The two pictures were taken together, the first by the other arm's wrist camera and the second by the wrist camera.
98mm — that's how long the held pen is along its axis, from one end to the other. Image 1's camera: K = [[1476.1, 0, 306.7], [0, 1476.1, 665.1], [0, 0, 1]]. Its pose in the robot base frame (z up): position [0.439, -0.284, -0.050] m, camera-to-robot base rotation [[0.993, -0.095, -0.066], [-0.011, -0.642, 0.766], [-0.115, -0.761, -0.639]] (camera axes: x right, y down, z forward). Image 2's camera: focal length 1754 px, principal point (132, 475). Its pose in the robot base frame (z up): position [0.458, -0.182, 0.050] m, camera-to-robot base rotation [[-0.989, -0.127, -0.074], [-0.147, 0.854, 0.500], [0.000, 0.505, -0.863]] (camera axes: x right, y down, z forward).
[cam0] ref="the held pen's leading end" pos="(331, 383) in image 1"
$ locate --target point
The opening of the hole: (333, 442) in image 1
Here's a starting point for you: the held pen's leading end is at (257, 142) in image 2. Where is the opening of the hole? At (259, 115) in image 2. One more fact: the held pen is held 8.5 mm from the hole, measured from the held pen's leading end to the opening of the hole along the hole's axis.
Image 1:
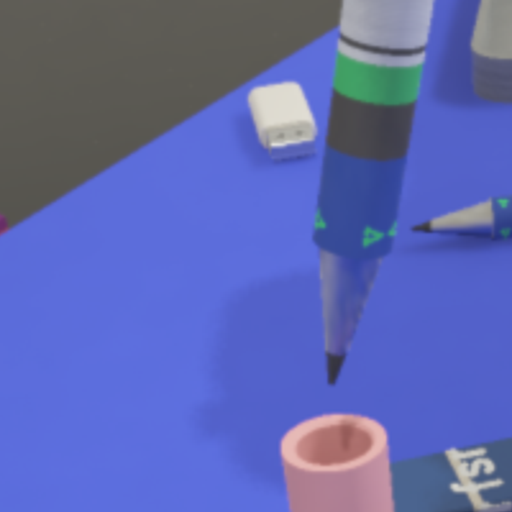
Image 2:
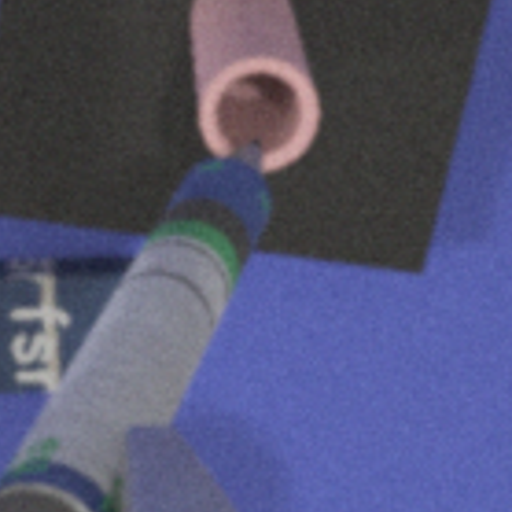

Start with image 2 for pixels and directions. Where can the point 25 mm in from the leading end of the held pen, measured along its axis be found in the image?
(214, 222)

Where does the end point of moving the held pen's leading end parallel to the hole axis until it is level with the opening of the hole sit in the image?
(253, 117)

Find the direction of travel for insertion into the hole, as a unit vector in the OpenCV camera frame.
[0.00, -0.51, 0.86]

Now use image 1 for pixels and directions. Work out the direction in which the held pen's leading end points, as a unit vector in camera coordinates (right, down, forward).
[-0.12, 0.78, 0.61]

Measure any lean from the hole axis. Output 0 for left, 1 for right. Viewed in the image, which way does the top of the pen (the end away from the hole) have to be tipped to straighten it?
0

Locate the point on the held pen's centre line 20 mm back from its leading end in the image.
(353, 233)

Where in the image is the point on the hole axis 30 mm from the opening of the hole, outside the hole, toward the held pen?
(307, 225)

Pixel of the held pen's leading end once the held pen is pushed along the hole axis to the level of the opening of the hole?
(338, 440)

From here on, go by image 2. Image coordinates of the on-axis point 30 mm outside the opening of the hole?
(277, 210)

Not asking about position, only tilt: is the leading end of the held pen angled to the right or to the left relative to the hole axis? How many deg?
14 degrees right

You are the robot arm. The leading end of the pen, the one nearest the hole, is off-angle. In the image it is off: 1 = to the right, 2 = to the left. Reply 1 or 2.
1
